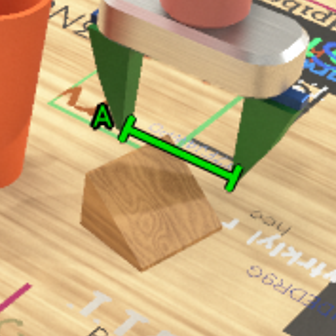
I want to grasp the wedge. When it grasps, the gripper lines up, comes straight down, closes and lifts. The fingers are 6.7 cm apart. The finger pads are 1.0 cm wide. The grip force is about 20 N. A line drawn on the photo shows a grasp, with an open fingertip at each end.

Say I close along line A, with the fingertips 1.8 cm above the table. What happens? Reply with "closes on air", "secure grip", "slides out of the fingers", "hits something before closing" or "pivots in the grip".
closes on air
